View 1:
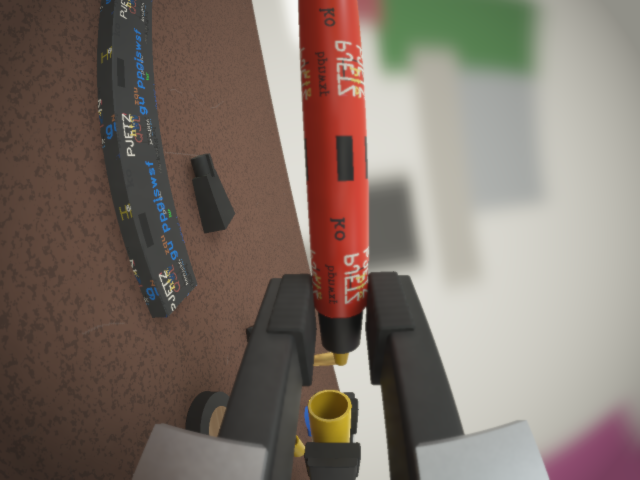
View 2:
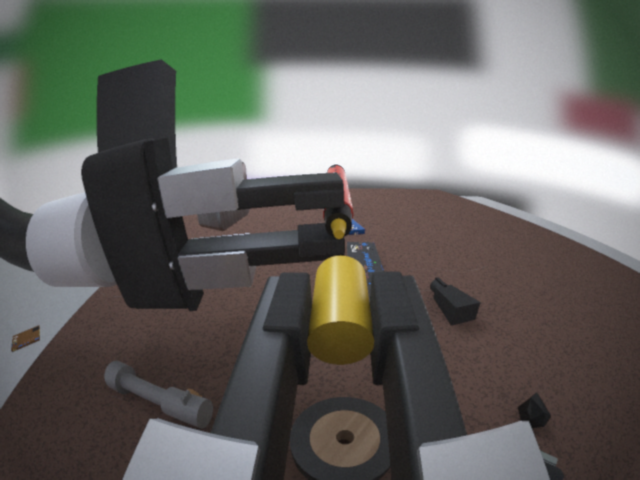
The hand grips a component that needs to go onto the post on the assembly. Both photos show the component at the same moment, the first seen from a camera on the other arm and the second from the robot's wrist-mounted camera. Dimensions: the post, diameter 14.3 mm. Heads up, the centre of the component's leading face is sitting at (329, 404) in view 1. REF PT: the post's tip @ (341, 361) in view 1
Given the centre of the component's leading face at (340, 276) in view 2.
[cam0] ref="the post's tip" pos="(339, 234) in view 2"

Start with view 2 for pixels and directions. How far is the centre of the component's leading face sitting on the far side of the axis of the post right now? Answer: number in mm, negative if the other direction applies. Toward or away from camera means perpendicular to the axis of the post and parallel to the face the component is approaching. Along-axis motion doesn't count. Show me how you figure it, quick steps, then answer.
View 2: leading end at (340, 276), post at (339, 234)
View 1: leading end at (329, 404), post at (341, 361)
Let g be the gap along the axis, d the offset away from view 2's camera, and s the offset to the right in view 2
s ≈ 0.0 mm
In view 2 it looks 15.4 mm out along the axis: 0.42 g + 0.91 d = 15.4
In view 1 it looks 18.6 mm out along the axis: 0.72 g - 0.02 d - 0.7 s = 18.6
Solving: g = 26.0 mm, d = 4.9 mm
So: 4.9
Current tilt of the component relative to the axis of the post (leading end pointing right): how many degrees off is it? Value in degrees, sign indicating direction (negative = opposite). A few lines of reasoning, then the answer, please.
Leading end at (340, 276)
30 mm back along its center line: (340, 337)
If it were straight, that would be at (342, 337)
The difference has a component of 2.1 px left
At about 3.65 px/mm, that's 2.1 / 3.65 = 0.6 mm
Its tail end leans asin(0.6 / 30) = 1° that way, so its leading end points right
So: 1
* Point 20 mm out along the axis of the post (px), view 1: (341, 396)
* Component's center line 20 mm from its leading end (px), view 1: (330, 429)
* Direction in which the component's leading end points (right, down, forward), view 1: [-0.05, -0.95, -0.29]
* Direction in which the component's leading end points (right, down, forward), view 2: [0.06, -0.44, 0.89]
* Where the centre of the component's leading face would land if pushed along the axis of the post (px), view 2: (339, 244)
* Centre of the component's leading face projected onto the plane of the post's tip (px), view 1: (327, 361)
